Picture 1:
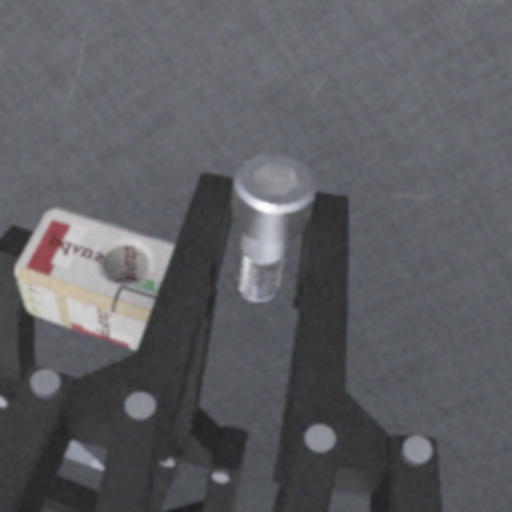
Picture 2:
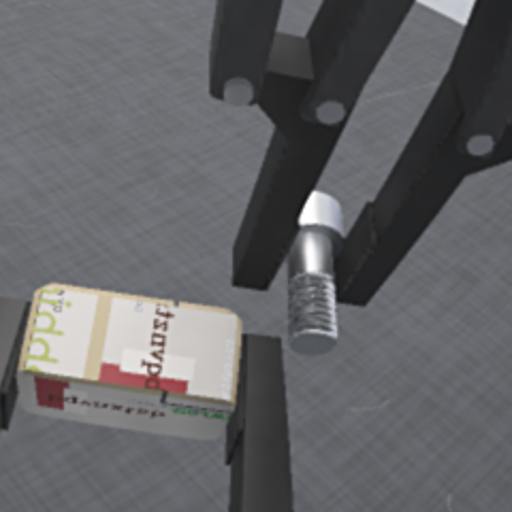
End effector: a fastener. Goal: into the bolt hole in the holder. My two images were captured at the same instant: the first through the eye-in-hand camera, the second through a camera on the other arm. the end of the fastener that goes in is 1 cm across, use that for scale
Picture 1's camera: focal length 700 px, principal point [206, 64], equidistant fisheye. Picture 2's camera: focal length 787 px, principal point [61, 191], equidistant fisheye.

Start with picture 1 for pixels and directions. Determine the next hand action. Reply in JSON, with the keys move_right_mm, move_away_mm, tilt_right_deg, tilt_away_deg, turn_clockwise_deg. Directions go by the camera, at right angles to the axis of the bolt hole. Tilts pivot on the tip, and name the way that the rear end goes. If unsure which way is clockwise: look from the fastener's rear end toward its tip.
{"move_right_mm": -29.8, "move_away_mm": 4.0, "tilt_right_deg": 1, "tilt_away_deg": -5, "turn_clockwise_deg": 0}
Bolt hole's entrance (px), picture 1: [125, 261]
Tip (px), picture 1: [256, 284]
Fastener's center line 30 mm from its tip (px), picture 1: [273, 193]
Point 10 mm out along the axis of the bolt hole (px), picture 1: [124, 237]
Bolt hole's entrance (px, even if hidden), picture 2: [163, 325]
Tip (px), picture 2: [313, 344]
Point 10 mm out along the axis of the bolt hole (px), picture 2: [169, 280]
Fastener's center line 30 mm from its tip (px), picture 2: [307, 225]
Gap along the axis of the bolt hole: 1.7 mm
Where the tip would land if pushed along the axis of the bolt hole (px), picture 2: [313, 352]
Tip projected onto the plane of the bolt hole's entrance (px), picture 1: [256, 288]
